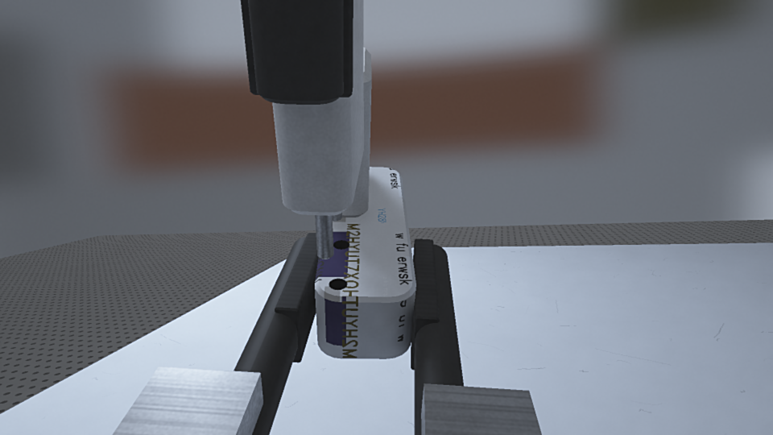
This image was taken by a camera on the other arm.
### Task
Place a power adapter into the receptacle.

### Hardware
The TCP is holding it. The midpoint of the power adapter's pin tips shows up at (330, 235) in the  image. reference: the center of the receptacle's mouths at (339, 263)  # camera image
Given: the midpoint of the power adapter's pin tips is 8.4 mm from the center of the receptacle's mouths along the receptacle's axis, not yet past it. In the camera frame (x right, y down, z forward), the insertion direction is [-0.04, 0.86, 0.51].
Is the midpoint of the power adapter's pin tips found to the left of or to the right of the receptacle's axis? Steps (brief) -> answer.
Tip at (330, 235), receptacle at (339, 263)
Gap along the axis ≈ 8.4 mm
Pushed straight in, it lands at (331, 260)
Its miss has a component of 8.6 px to the left
Scale that way ≈ 3.47 px/mm
Offset = 8.6 / 3.47 = 2.5 mm
Final answer: Left
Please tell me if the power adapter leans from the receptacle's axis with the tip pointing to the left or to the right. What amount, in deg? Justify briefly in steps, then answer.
Tip at (330, 235)
30 mm back along its center line: (326, 135)
If it were straight, that would be at (328, 135)
The difference has a component of 2.4 px to the left
At about 4.03 px/mm, that's 2.4 / 4.03 = 0.6 mm
Its tail end leans asin(0.6 / 30) = 1° that way, so its tip points to the right
Final answer: Right, 1°
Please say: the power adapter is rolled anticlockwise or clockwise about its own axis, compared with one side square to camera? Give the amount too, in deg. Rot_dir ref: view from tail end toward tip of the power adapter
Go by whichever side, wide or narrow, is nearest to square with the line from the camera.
Clockwise, 9°
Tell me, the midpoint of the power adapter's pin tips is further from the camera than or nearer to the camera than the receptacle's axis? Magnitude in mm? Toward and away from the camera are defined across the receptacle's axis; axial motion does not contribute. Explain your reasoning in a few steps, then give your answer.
Tip at (330, 235), receptacle at (339, 263)
Gap along the axis ≈ 8.4 mm
Pushed straight in, it lands at (331, 260)
Its miss has a component of 3.3 px further from the camera
Scale that way ≈ 2.05 px/mm
Offset = 3.3 / 2.05 = 1.6 mm
Final answer: Further, 1.6 mm
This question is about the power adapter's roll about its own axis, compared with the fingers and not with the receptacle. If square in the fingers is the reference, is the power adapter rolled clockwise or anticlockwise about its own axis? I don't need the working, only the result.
Clockwise
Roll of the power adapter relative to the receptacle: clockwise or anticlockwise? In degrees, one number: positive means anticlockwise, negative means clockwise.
-4
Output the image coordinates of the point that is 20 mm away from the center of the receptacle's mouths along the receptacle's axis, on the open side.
(339, 202)
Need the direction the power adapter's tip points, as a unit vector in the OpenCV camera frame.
[-0.02, 0.86, 0.51]
